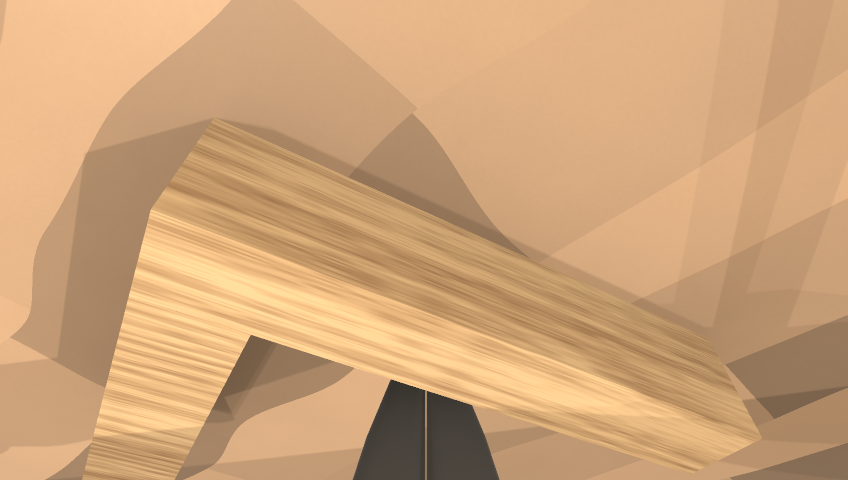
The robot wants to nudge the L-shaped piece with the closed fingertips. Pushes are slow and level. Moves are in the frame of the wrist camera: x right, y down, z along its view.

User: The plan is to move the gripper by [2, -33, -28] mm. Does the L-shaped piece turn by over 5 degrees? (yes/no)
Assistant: yes
